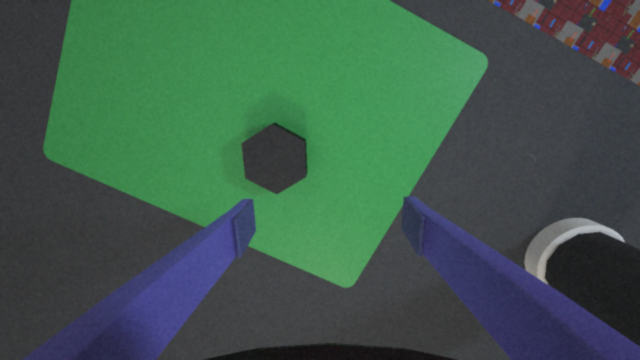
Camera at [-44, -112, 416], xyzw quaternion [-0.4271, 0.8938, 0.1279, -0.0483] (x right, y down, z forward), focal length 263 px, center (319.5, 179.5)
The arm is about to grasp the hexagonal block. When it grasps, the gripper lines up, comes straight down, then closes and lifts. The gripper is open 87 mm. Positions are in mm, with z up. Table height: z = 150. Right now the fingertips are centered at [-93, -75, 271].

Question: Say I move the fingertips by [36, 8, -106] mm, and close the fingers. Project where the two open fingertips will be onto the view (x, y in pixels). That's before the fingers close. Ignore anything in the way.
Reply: [252, 149] and [342, 147]

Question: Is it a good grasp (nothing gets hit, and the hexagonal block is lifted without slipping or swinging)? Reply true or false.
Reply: false

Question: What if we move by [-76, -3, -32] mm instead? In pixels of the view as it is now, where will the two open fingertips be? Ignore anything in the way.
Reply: [335, 267] and [450, 266]

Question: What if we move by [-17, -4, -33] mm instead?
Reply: [287, 210] and [408, 208]

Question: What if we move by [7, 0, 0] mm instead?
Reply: [246, 205] and [394, 203]

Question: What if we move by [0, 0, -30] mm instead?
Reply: [266, 197] and [390, 196]
